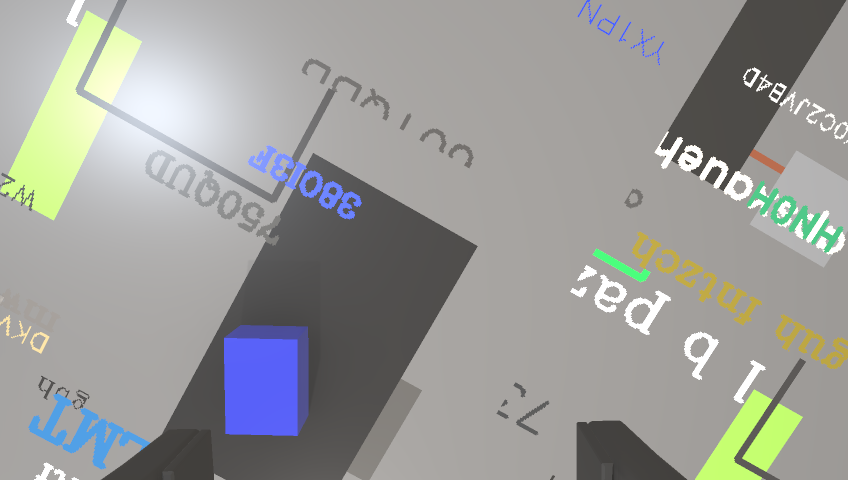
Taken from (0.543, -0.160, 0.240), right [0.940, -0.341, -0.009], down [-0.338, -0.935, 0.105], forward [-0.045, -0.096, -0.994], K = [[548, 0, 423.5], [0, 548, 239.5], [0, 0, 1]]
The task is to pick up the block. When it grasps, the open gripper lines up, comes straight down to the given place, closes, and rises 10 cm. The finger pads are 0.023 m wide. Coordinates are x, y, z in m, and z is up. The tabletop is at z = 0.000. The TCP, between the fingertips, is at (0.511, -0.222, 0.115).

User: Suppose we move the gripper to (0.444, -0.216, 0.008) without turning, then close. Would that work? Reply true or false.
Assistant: true

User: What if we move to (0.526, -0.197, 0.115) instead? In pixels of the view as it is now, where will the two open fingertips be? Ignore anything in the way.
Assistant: (232, 357) and (602, 349)

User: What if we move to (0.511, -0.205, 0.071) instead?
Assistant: (247, 352) and (521, 346)

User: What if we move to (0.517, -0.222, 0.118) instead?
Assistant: (231, 474) and (603, 467)

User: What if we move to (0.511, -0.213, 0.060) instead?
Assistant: (267, 364) and (523, 358)

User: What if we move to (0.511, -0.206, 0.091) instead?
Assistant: (226, 379) and (535, 373)

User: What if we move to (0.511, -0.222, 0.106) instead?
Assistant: (227, 456) and (566, 450)
